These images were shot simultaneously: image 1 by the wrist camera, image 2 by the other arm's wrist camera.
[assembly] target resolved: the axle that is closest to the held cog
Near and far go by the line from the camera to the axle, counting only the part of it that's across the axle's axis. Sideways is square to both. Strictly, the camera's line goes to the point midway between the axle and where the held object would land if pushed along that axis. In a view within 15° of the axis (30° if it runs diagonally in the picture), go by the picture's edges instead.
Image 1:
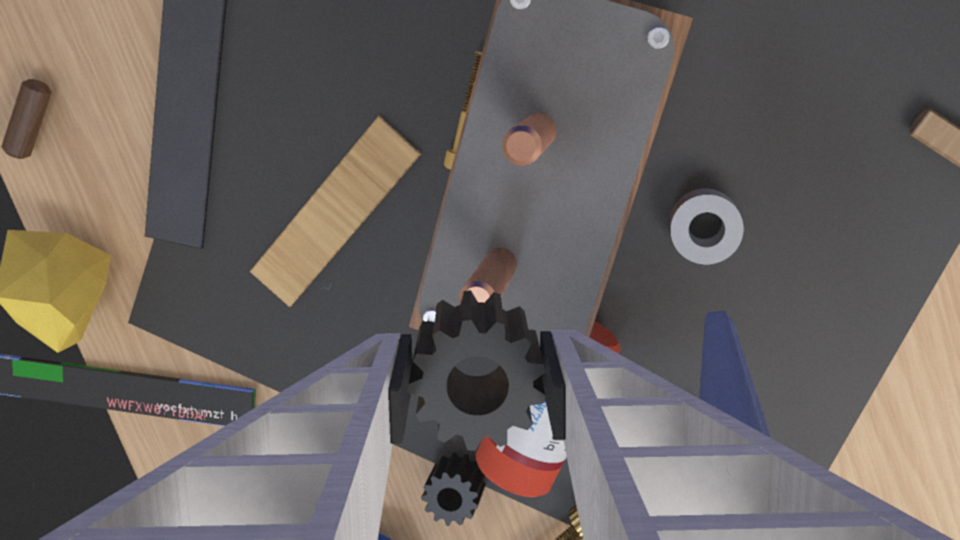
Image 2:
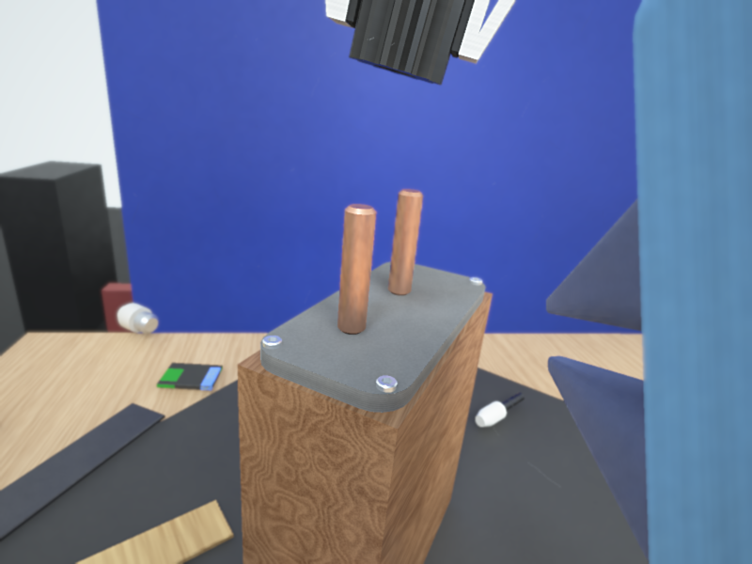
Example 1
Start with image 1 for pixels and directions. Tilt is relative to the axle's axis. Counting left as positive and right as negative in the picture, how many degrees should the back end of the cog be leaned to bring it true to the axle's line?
8.8°

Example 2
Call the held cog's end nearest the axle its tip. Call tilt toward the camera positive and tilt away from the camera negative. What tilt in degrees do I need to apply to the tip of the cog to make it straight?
+5.3°

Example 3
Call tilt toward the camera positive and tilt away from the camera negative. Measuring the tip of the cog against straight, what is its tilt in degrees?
-5.3°

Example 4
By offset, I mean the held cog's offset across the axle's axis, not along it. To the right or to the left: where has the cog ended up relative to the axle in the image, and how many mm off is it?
To the right, 5.6 mm

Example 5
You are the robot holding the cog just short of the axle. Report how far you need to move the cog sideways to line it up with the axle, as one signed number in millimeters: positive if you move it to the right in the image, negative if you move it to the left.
-5.6 mm
